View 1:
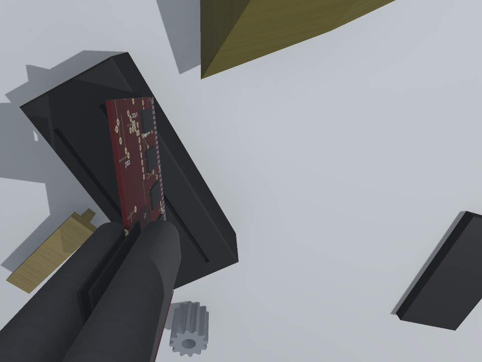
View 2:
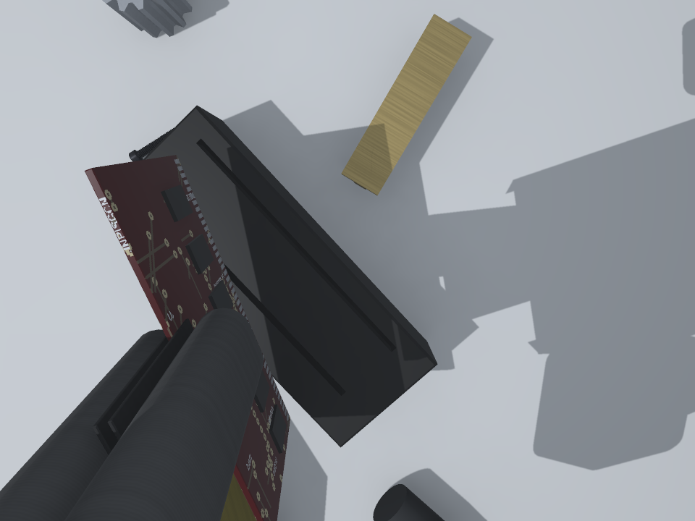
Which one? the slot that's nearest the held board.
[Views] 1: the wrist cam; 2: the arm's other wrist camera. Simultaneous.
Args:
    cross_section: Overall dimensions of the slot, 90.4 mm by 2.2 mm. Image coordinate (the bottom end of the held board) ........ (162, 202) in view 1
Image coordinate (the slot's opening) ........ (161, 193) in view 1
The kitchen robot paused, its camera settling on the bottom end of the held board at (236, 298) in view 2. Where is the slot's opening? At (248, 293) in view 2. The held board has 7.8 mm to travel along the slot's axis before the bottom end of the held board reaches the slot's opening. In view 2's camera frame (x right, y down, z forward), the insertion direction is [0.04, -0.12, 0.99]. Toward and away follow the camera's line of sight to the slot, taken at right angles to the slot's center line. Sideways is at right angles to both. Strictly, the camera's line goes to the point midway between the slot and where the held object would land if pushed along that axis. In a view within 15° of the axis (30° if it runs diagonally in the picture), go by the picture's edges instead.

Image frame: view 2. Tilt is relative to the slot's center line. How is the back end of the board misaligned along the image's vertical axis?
Tilted down
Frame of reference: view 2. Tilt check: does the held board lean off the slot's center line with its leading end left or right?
left
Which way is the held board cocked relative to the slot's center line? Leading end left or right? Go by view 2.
left
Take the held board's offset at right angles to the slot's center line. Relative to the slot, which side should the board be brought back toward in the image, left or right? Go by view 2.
Right
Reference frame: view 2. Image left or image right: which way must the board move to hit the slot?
Image right
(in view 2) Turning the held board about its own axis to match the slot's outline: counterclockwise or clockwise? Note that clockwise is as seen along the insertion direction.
counterclockwise
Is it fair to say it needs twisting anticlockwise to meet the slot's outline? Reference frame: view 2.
Yes
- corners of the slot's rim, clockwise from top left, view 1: (101, 109), (106, 107), (208, 258), (204, 260)
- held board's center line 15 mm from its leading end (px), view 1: (155, 215)
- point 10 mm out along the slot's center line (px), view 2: (240, 300)
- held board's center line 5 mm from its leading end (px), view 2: (232, 304)
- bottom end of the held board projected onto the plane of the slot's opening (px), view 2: (242, 293)
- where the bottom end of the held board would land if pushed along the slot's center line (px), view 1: (165, 194)
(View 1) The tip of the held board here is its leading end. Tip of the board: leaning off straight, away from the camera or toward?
Away
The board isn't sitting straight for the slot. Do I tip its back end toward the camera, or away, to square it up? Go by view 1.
Away
